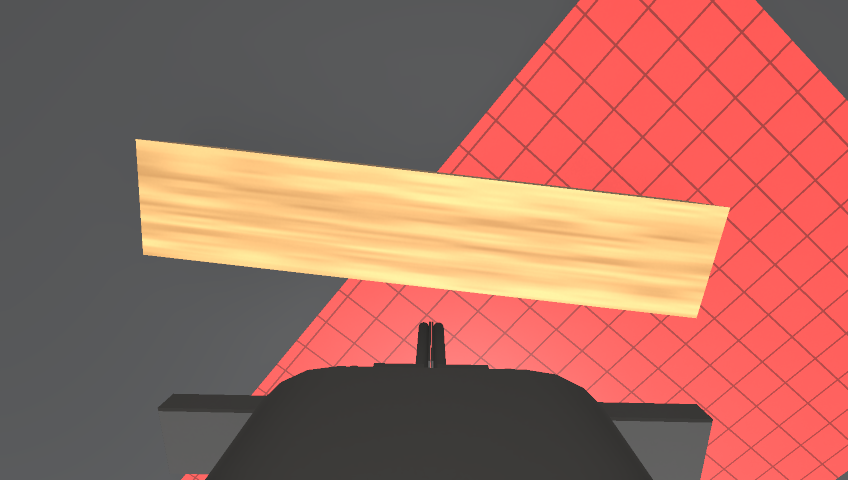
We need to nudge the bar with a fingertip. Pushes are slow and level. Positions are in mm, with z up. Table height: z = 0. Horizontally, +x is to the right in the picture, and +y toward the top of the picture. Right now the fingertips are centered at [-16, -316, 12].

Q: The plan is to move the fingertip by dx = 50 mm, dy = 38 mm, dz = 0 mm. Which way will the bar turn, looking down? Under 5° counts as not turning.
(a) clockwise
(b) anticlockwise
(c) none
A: b

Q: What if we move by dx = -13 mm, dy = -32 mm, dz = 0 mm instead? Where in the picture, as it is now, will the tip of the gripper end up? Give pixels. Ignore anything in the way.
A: [399, 406]

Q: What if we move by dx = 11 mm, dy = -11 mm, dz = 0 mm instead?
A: [460, 360]
